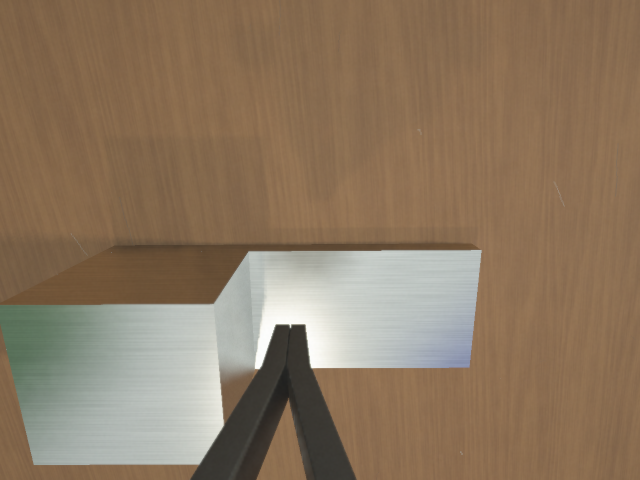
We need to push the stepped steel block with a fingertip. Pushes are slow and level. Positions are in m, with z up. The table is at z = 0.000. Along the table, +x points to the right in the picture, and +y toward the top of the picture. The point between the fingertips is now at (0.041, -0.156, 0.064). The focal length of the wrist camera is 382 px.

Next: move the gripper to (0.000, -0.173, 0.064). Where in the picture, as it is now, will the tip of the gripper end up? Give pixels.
(166, 389)

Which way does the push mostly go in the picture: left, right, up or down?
left

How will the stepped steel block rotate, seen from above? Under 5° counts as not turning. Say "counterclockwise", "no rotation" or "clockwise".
no rotation
